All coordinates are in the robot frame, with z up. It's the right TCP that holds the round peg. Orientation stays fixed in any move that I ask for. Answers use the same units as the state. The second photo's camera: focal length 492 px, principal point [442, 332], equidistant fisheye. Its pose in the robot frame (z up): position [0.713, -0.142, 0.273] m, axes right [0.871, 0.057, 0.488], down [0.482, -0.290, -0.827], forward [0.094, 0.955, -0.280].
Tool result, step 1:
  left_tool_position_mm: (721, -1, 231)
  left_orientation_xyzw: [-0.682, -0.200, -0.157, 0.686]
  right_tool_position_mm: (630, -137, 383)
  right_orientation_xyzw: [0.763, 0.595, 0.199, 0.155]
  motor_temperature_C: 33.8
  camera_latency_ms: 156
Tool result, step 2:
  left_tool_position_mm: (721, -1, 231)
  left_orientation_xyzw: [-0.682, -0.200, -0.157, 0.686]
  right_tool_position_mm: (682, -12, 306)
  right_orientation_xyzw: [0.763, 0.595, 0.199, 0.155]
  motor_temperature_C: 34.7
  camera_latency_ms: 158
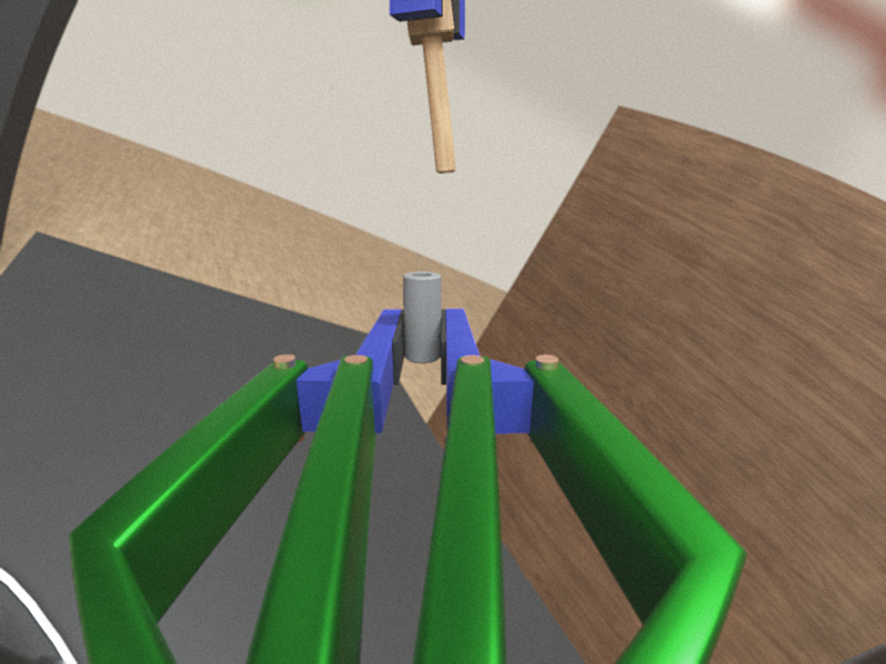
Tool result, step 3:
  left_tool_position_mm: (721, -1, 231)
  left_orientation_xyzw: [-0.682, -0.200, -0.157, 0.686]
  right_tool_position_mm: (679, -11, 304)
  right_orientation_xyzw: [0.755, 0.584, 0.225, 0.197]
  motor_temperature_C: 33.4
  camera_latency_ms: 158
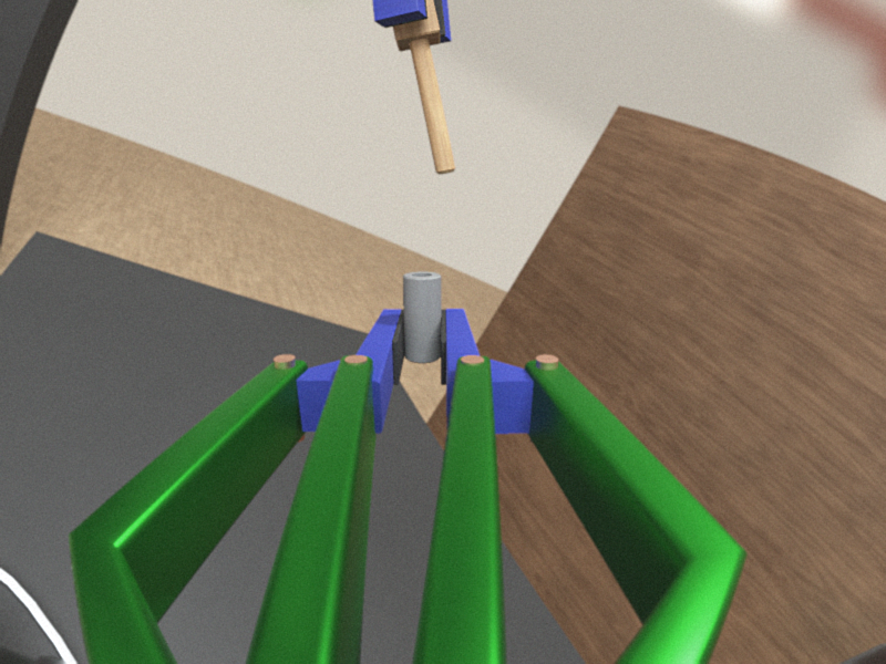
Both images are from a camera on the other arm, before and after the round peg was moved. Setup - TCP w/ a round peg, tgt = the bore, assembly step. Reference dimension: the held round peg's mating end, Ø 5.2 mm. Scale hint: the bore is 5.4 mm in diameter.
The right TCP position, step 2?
(682, -12, 306)
